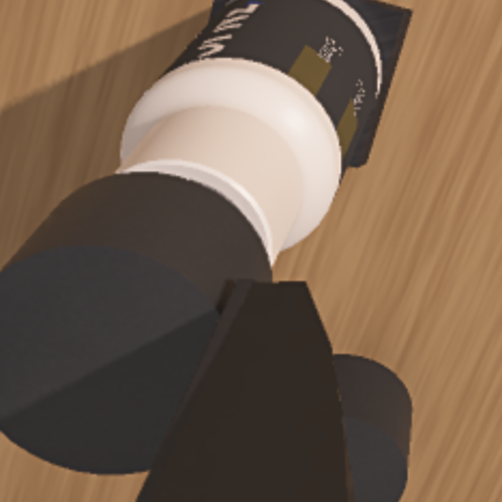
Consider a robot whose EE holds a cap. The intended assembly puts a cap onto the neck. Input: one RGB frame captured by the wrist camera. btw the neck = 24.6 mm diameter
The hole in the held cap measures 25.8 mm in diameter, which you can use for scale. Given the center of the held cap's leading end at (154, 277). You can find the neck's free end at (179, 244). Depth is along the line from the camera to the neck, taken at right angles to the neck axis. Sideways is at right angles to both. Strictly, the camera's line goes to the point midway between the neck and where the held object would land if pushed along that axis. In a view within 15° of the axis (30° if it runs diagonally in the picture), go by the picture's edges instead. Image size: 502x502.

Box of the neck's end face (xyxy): [89, 165, 267, 319]
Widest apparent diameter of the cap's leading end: 241 px
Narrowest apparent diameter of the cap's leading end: 203 px
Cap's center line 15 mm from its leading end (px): (114, 342)
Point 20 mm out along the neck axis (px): (123, 330)
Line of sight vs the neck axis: 35°
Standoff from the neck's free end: 8.1 mm
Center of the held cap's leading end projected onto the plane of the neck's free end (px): (175, 244)
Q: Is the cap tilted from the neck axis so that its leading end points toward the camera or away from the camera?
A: Away
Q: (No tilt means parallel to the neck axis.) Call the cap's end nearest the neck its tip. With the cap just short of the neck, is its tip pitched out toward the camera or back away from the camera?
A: Back away from the camera
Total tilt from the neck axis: 3°
